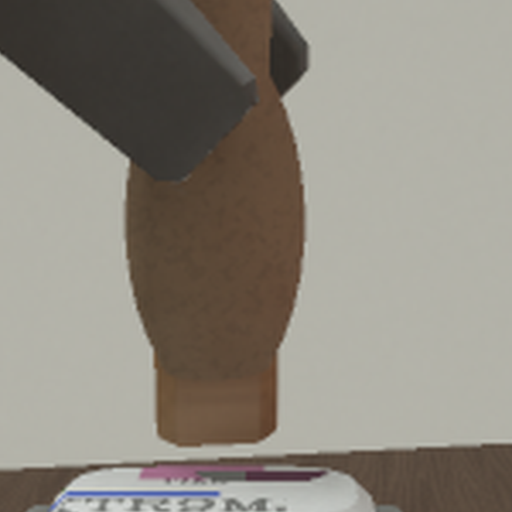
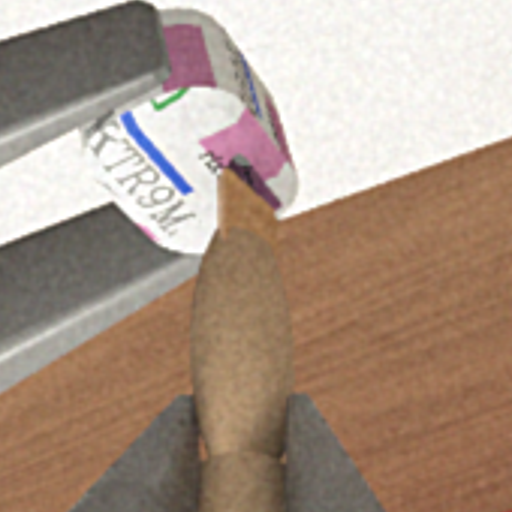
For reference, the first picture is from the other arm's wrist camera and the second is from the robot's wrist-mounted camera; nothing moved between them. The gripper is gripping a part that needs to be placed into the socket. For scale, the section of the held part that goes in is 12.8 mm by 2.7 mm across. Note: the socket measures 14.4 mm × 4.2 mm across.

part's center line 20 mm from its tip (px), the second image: (242, 328)
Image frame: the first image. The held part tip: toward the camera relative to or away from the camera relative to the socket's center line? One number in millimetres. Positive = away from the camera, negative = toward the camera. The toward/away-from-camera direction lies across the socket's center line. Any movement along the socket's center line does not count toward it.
0.3
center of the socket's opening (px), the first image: (261, 476)
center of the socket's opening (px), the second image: (249, 186)
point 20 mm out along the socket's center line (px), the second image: (282, 307)
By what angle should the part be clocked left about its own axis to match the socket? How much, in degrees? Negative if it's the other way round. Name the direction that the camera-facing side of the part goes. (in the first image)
7.3
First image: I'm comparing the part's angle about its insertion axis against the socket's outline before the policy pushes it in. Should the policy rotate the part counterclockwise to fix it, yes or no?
No.
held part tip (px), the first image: (218, 439)
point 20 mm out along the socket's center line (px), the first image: (259, 287)
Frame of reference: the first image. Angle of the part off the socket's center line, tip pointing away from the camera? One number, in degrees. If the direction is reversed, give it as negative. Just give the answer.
13.1
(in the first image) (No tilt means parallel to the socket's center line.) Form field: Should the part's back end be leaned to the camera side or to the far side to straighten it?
The back end should be leaned 13.1° to the far side.
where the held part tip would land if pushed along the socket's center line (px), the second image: (236, 169)
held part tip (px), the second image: (242, 191)
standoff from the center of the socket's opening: 3.9 mm
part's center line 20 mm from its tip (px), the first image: (215, 260)
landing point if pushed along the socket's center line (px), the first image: (218, 475)
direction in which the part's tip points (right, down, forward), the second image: [0.01, -0.88, 0.48]
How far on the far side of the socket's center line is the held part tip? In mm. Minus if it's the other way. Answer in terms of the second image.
-4.4
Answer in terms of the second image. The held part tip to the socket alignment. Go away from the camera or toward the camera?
away
